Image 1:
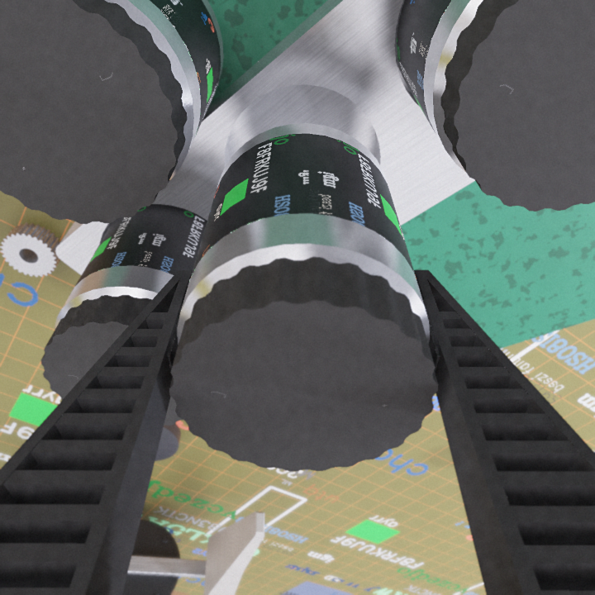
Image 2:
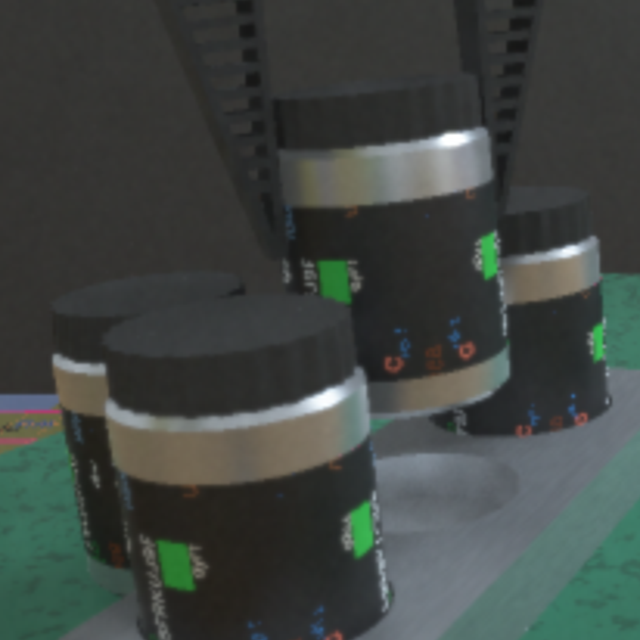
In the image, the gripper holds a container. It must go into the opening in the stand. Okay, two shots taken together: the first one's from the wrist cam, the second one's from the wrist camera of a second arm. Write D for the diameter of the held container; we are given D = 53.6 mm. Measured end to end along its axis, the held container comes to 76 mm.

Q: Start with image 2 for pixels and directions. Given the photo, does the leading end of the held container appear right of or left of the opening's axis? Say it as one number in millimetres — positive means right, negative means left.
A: 0.1
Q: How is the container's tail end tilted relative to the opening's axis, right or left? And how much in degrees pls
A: 0 deg
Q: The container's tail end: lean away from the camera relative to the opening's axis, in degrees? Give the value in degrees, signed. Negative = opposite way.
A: 0
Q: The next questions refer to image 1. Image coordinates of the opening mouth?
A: (302, 166)
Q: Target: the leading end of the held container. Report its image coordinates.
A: (302, 206)
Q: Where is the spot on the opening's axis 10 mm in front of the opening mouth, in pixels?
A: (302, 179)
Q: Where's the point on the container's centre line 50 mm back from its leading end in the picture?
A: (303, 312)
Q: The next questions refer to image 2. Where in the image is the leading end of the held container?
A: (403, 387)
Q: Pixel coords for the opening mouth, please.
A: (414, 490)
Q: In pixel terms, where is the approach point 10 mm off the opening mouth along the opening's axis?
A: (410, 453)
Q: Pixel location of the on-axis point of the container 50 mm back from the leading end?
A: (383, 190)
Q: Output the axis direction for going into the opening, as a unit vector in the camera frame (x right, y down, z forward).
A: [0.10, 0.98, 0.17]
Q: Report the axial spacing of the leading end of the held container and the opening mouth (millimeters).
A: 28.0 mm
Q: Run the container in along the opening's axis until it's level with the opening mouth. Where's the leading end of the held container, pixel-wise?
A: (414, 490)
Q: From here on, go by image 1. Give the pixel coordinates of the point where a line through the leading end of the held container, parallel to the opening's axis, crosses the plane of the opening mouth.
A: (302, 167)
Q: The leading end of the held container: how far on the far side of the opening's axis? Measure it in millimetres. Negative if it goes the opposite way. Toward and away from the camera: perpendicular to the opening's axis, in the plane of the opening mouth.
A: 0.5
